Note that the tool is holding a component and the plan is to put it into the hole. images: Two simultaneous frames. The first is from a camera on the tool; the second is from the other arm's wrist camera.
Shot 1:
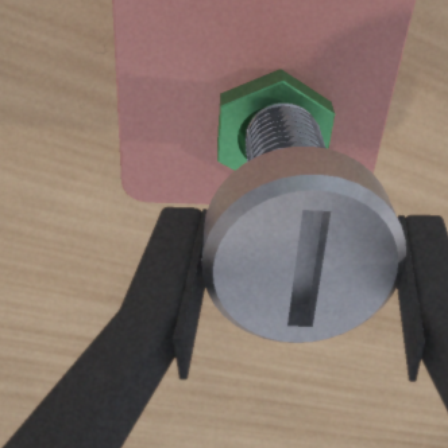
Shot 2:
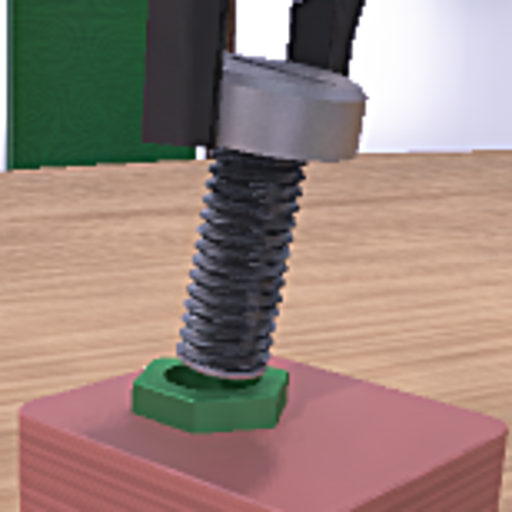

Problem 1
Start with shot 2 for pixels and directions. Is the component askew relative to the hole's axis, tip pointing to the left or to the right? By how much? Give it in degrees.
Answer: left, 8°
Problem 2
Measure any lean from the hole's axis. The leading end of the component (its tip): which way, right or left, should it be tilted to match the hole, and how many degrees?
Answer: Right, 8°
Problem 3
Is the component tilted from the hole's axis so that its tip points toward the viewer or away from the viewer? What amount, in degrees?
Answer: away, 4°
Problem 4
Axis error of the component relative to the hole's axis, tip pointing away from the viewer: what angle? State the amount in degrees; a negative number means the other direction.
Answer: 4
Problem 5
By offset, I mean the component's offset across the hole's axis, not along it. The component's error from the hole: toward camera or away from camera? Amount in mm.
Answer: Toward camera, 3 mm.
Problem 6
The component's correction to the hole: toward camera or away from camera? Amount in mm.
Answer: Away from camera, 3 mm.
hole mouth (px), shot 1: (275, 138)
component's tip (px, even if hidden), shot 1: (283, 136)
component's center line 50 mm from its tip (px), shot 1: (301, 236)
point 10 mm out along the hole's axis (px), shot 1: (279, 159)
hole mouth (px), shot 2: (212, 375)
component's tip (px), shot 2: (221, 362)
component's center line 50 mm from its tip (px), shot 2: (264, 128)
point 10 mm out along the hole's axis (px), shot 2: (214, 330)
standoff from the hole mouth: 4 mm
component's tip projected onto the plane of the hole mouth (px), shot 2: (220, 380)
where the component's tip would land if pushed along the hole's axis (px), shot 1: (281, 128)
